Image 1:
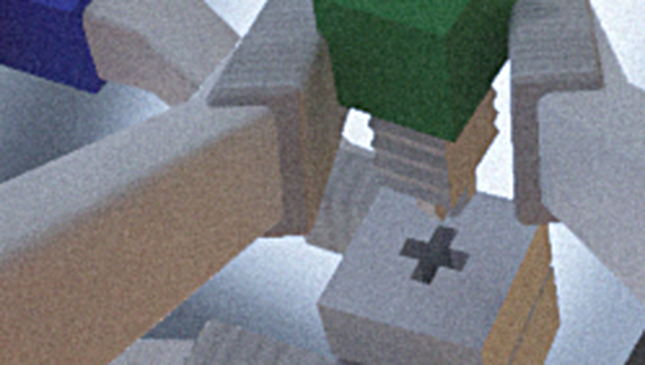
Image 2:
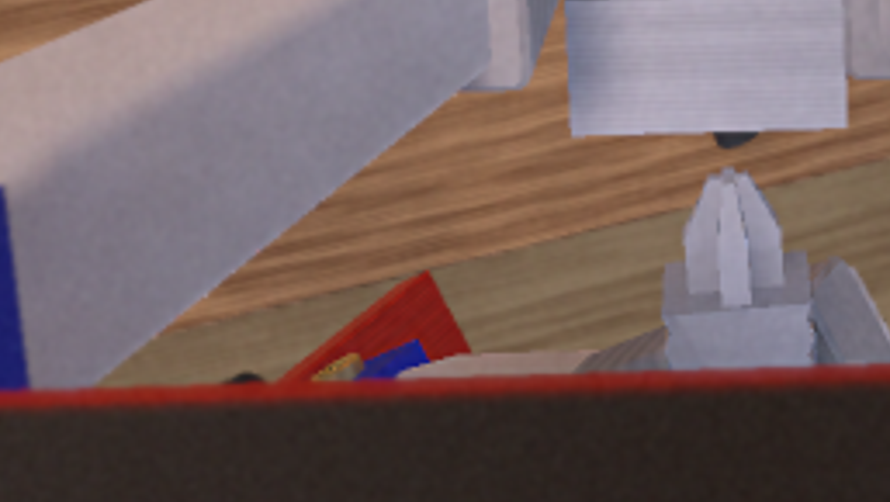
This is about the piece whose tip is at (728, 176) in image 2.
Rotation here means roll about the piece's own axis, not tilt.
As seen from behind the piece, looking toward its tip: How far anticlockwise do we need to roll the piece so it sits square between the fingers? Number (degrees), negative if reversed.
+26
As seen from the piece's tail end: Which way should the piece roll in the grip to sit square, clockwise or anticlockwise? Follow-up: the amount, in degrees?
Anticlockwise, 26°
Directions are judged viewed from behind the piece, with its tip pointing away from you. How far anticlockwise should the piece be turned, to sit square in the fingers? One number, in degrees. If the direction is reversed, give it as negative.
+26
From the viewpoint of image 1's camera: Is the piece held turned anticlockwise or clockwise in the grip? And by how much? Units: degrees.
Clockwise, 26°
